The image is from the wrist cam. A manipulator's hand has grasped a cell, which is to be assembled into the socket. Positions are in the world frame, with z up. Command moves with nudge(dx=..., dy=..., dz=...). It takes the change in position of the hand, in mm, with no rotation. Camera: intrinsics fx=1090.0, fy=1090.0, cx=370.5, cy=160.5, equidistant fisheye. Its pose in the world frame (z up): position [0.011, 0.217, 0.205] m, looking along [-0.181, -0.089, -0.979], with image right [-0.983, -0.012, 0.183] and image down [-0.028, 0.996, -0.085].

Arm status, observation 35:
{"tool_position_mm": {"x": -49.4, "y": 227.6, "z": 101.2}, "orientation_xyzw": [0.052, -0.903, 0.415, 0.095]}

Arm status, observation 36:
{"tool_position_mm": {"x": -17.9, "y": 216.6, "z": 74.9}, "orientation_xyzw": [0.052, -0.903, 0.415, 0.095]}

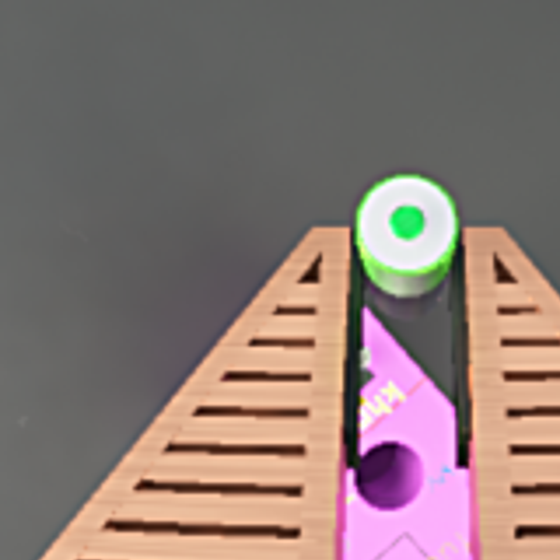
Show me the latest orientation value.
[0.052, -0.903, 0.415, 0.095]

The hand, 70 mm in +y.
nudge(dx=0.0, dy=70.0, dz=0.0)

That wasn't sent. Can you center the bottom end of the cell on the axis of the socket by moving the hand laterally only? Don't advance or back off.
nudge(dx=0.6, dy=29.3, dz=0.0)
